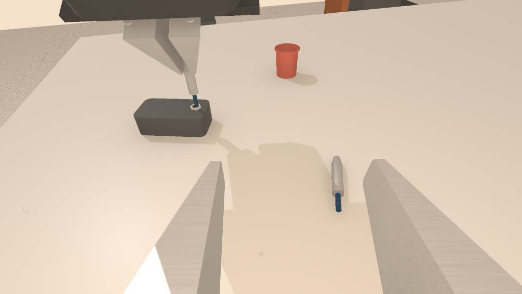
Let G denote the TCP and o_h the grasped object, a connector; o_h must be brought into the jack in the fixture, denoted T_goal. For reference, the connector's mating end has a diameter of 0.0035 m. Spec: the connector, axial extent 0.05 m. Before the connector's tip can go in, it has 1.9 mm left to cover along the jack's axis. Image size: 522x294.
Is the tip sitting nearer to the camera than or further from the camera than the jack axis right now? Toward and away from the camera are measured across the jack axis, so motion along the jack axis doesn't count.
Nearer
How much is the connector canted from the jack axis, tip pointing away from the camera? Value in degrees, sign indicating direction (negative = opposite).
6
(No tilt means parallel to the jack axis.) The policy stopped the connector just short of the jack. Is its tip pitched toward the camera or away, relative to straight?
Its tip is pitched away from the camera.
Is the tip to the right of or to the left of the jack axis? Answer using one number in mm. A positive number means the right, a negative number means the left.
1.3
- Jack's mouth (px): (195, 106)
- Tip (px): (196, 106)
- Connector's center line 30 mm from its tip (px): (189, 75)
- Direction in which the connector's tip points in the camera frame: [0.02, 0.70, 0.72]
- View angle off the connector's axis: 54°
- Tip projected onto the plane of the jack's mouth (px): (197, 107)
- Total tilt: 6°
